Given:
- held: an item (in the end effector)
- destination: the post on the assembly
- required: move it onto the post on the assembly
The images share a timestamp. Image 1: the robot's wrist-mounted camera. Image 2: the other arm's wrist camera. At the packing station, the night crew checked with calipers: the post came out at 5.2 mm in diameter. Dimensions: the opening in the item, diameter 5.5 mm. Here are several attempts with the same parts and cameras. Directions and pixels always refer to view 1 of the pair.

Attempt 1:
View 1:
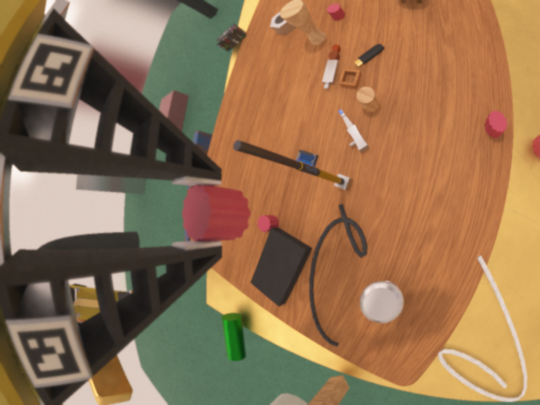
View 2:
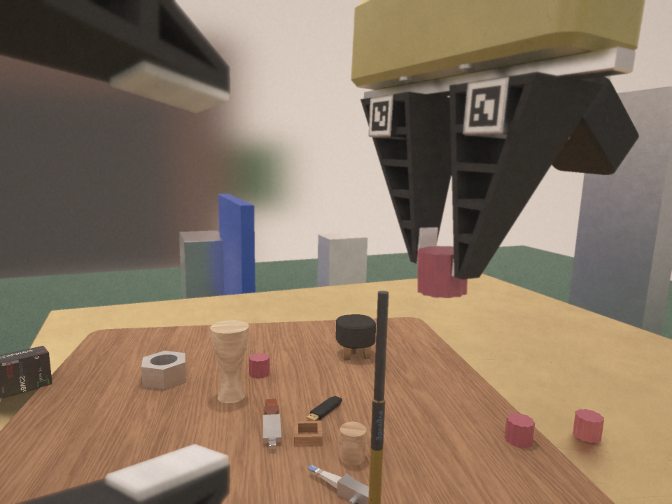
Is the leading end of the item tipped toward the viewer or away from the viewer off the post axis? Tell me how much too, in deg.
2.2° toward
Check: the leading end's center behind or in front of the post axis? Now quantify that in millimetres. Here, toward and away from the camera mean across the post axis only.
14 mm in front

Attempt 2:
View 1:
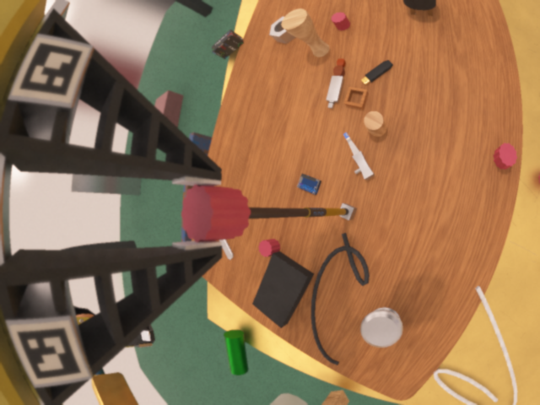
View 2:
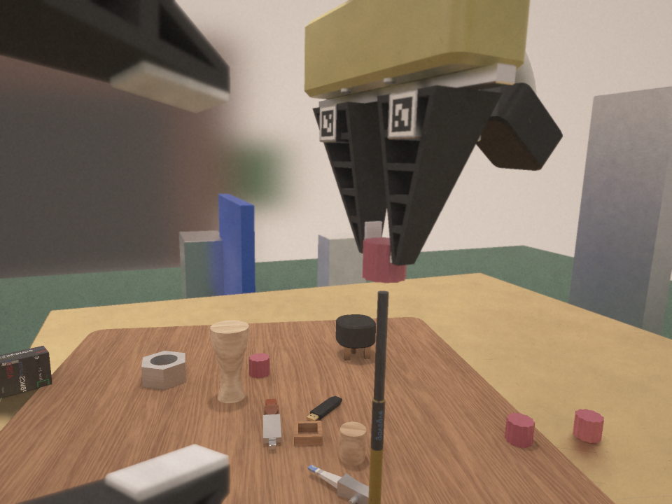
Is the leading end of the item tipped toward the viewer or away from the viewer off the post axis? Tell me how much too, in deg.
0.0°
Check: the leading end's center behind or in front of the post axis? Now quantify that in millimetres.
0 mm

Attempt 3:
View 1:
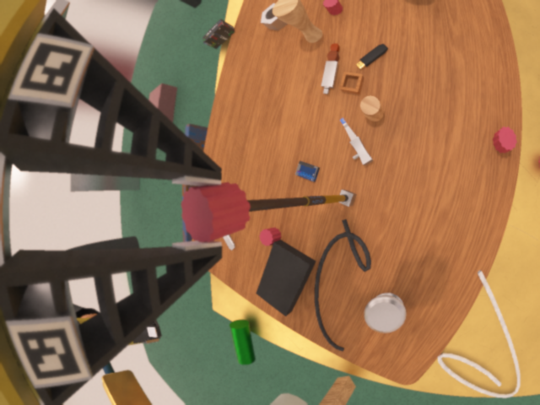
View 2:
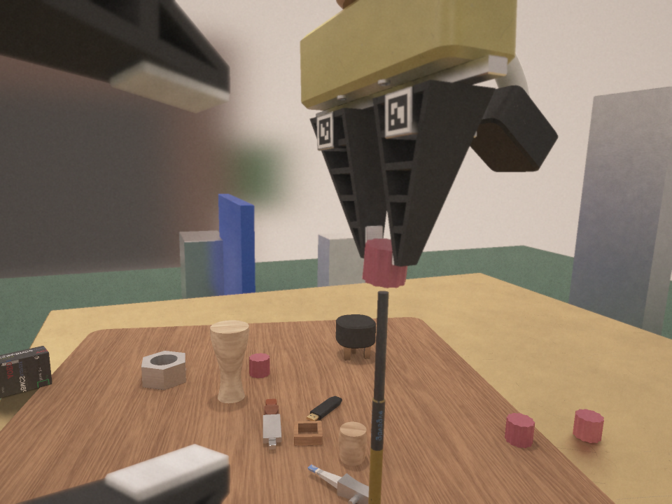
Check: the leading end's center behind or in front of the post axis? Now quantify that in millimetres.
0 mm

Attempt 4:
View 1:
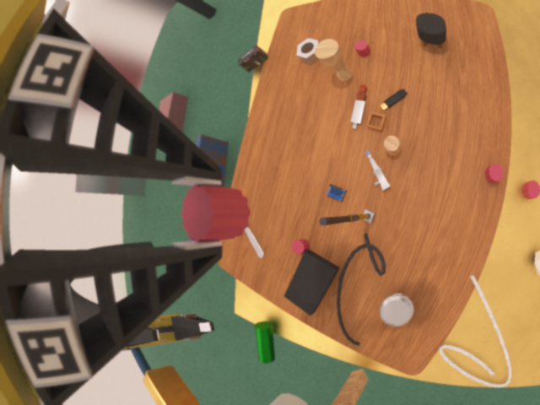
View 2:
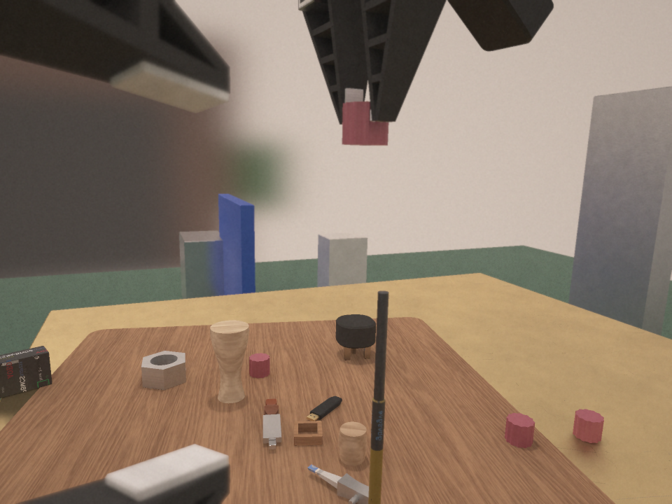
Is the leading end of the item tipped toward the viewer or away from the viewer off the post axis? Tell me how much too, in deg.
0.0°
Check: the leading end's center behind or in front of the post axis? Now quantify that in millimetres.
9 mm behind

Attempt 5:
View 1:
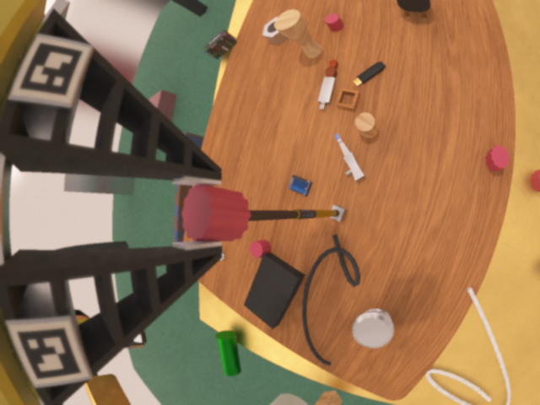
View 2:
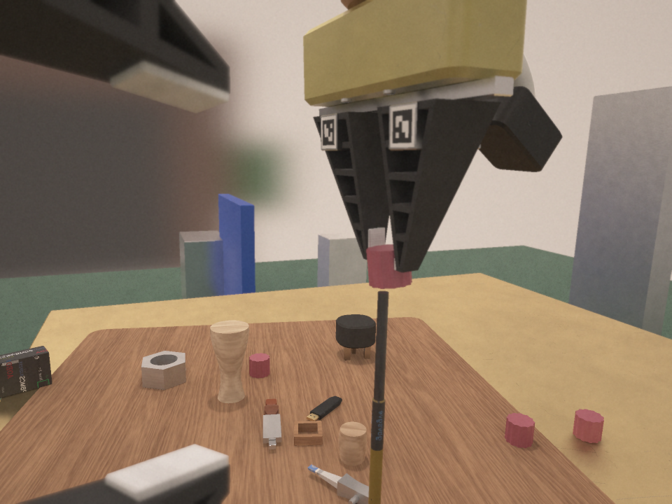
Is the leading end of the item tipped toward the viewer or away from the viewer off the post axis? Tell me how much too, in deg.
4.1° toward
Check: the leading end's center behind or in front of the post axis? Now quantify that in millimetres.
4 mm in front
